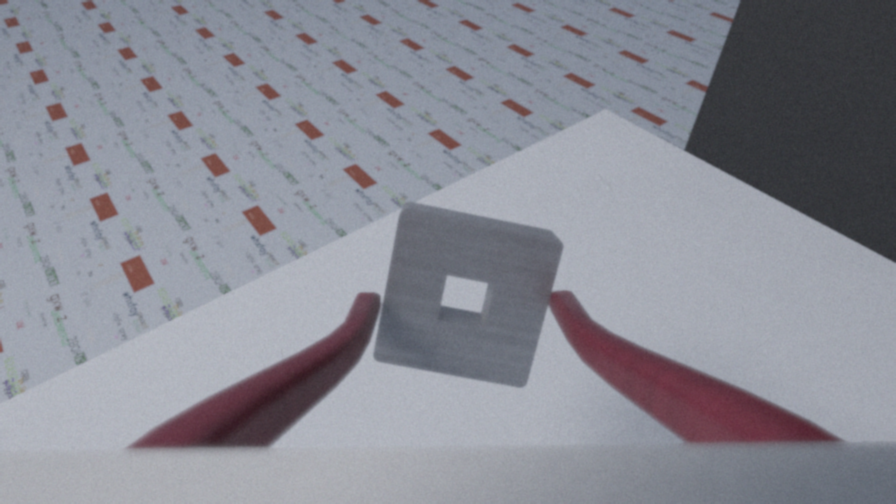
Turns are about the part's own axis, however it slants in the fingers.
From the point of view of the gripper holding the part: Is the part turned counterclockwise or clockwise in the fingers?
clockwise
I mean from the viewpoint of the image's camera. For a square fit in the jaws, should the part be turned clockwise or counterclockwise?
counterclockwise
